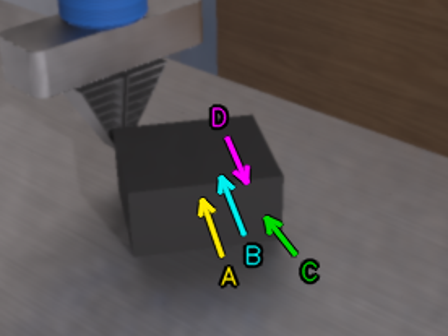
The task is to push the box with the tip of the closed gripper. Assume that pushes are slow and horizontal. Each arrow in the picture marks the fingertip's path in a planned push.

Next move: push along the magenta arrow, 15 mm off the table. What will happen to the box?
It slides, and turns clockwise by about 35° (seen from above).
